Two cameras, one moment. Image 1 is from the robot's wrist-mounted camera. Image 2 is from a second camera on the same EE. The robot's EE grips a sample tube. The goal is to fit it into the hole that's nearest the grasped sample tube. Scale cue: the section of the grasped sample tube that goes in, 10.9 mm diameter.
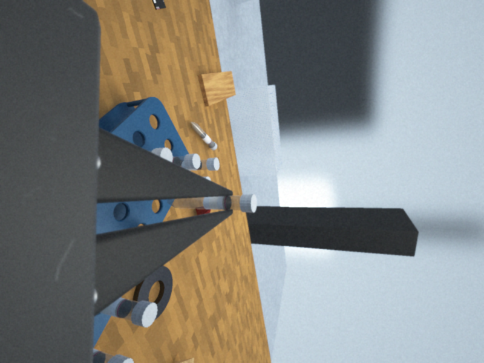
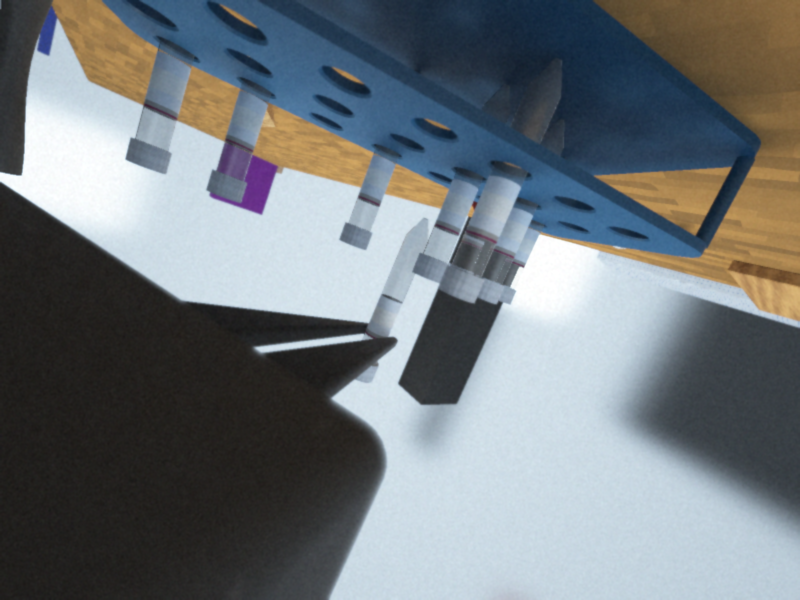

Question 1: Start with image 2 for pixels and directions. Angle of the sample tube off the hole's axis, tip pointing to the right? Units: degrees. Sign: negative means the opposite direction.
1

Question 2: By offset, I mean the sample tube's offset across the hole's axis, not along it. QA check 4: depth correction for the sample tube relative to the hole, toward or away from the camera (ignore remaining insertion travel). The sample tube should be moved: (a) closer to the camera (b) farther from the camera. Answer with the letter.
b

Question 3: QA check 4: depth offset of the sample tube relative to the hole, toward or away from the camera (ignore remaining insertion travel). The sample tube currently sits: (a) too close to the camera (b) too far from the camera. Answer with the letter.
a

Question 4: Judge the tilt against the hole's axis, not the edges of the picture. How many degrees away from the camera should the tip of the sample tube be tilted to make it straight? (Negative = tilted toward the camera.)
-2°

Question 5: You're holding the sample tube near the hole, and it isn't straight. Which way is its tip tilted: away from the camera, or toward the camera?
away
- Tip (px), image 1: (167, 201)
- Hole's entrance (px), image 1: (157, 205)
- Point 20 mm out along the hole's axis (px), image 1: (174, 206)
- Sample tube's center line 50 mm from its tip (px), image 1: (218, 202)
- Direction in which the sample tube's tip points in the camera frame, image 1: [-0.92, 0.02, 0.39]
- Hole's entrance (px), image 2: (441, 178)
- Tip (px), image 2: (425, 218)
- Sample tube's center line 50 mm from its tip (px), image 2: (383, 318)
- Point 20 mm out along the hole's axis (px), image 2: (425, 218)
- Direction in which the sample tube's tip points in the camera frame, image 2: [0.39, -0.91, -0.13]
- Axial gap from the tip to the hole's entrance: 21.1 mm
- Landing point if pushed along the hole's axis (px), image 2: (444, 173)
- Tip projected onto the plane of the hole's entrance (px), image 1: (149, 201)
